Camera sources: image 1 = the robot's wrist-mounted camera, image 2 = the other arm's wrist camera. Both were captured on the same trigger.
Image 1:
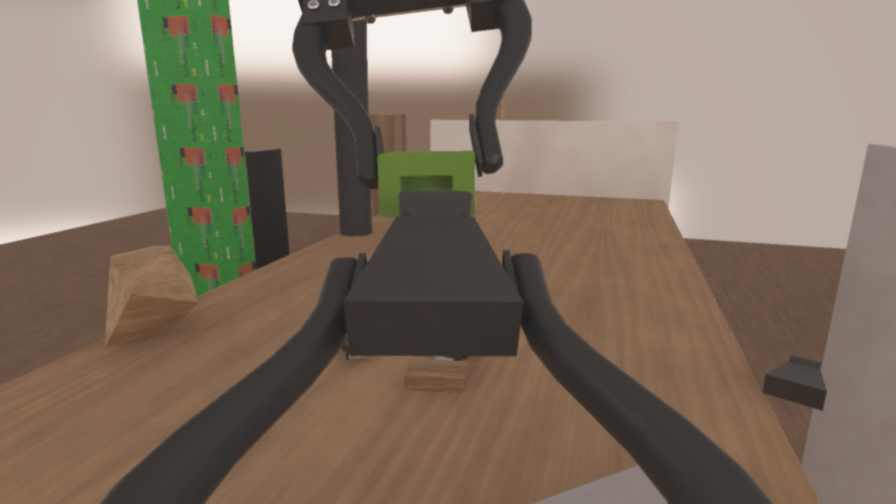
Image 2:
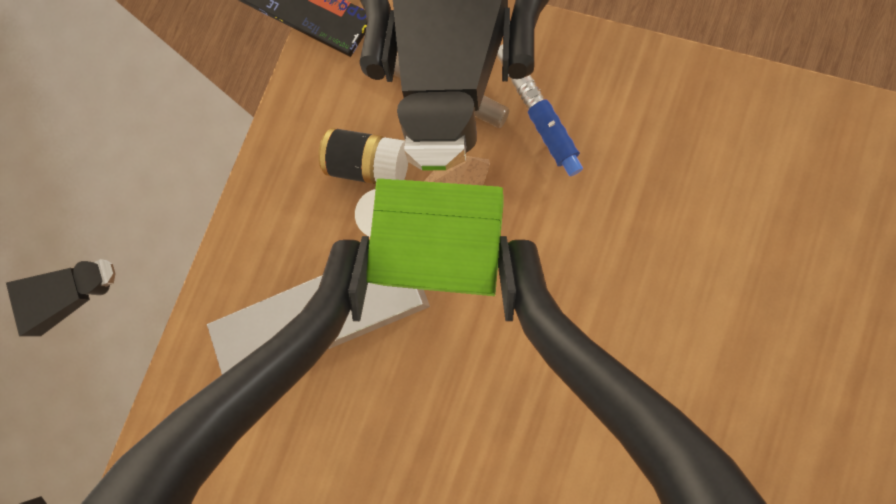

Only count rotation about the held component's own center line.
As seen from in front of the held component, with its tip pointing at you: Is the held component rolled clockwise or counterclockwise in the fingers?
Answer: counterclockwise

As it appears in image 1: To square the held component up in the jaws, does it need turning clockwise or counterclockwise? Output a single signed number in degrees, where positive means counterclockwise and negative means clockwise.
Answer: 2.0

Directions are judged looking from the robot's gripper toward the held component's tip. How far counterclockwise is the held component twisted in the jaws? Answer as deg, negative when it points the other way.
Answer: -2.0
